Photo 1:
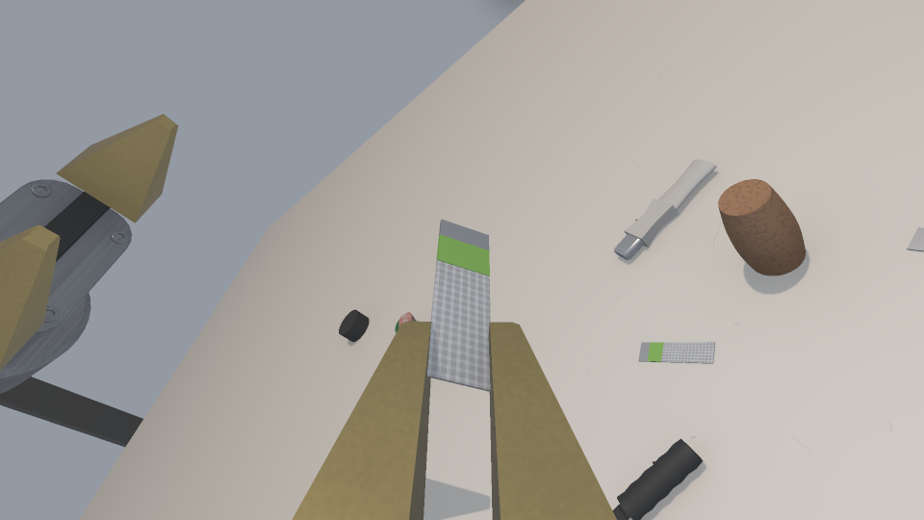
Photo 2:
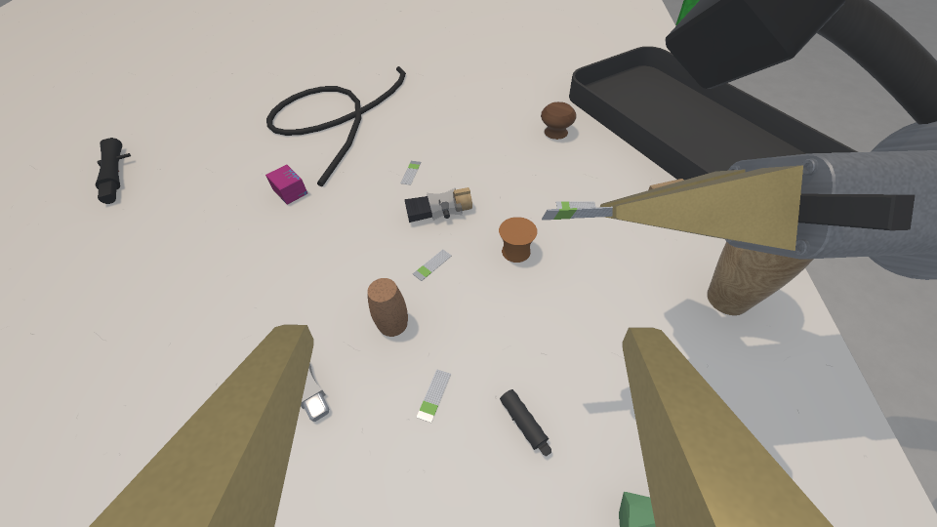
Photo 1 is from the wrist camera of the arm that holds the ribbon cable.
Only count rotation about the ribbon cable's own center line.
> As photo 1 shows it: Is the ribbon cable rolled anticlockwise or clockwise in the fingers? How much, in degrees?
23° clockwise

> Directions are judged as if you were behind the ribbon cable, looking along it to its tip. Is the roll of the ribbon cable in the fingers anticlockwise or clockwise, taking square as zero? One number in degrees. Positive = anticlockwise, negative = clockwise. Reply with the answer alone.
-23
